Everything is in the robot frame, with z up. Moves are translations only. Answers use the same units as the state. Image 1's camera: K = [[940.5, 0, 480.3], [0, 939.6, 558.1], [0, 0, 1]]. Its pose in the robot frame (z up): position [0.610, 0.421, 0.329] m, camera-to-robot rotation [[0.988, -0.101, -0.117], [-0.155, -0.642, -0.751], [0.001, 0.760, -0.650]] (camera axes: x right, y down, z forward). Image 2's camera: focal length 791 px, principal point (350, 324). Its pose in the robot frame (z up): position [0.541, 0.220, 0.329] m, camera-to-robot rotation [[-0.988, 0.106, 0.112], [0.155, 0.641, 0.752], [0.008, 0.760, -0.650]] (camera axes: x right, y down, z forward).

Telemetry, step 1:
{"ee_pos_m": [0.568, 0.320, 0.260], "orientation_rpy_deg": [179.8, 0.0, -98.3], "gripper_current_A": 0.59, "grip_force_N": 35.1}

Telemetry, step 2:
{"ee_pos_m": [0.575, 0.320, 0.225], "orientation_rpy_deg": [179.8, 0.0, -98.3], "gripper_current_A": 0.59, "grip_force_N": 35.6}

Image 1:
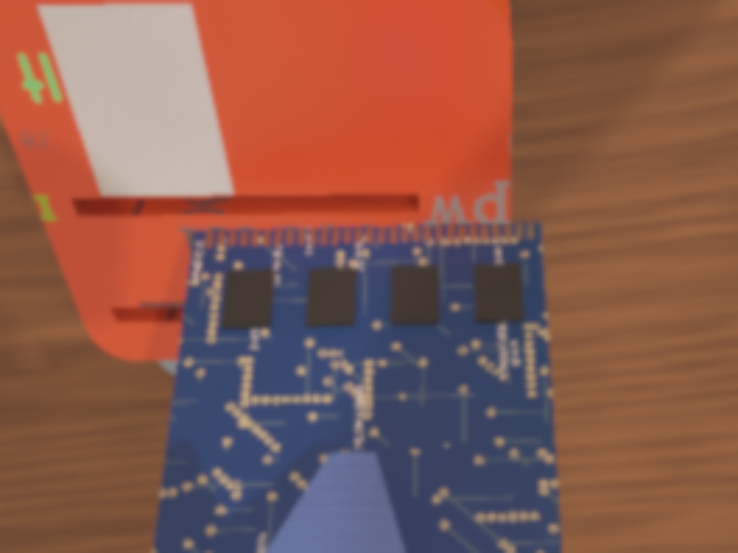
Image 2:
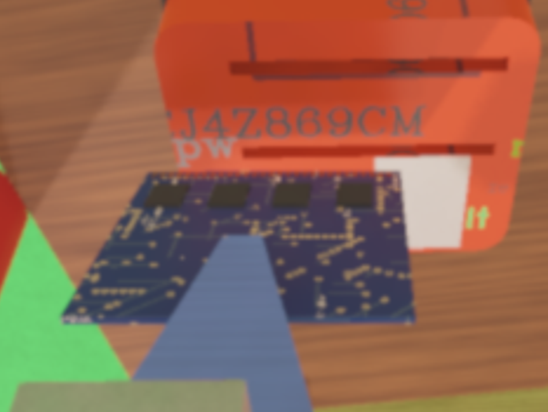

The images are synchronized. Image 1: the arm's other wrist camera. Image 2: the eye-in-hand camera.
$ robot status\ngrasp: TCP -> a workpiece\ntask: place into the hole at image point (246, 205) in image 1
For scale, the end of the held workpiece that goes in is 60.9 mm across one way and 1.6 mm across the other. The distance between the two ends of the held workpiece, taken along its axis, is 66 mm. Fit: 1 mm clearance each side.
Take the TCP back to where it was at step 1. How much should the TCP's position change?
[-0.007, 0.000, 0.035]
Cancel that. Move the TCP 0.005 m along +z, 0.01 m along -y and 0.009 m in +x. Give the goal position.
[0.584, 0.310, 0.230]
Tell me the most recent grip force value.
35.6 N
